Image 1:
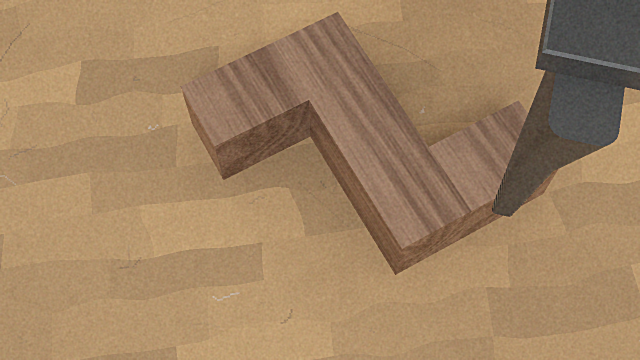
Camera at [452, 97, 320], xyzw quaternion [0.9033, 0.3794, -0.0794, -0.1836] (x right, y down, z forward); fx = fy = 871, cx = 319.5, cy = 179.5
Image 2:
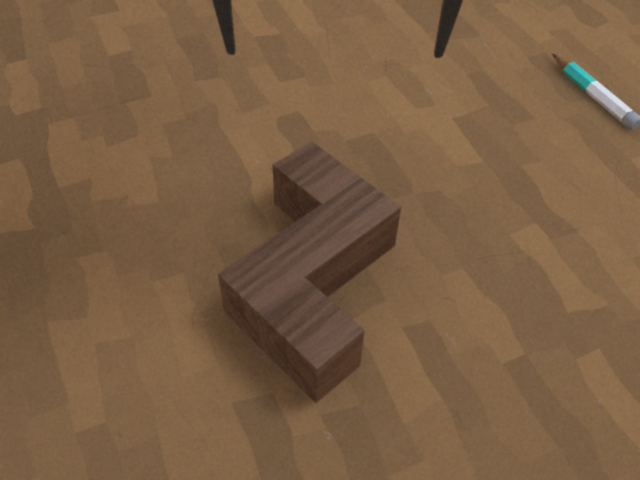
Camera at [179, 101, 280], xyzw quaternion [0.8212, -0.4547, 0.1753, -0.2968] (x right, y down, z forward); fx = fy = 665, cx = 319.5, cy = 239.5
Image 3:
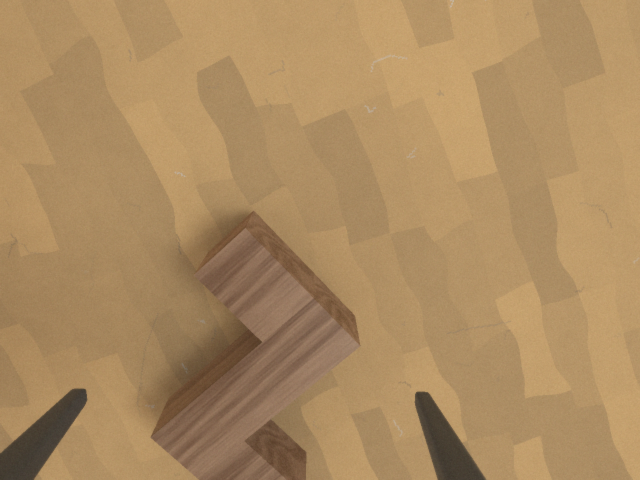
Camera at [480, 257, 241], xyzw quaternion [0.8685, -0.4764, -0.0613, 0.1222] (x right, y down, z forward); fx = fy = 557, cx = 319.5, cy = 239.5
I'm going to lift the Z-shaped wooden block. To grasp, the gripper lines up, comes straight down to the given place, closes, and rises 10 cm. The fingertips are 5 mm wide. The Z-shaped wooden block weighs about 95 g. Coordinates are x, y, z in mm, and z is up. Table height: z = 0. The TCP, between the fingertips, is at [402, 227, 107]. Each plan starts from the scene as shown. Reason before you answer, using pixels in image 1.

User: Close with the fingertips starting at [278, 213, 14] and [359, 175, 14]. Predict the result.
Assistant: Open fingertips: [229, 15] and [298, 202]
Their height above the table: 14 mm
Way in: clear.
The fingers overlap it by 18 mm from their tips.
Width at the pads: 29 mm
Once gripped, the pads press on it about 10° from head-on.
Weight: about 95 g
Center of mass: [366, 141], 45 mm horizontally from the middle of where it's gripped
The pads can hold that.
Answer: It's held firmly, and lifts cleanly.

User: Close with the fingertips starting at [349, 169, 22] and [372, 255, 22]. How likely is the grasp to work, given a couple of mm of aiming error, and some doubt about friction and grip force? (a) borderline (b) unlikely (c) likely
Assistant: Open fingertips: [266, 186] and [469, 83]
Their height above the table: 22 mm
Way in: clear.
The fingers overlap it by 9 mm from their tips.
Width at the pads: 28 mm
Once gripped, the pads press on it head-on.
Weight: about 95 g
Center of mass: [366, 141], 1 mm horizontally from the middle of where it's gripped
The pads can hold that.
Answer: c
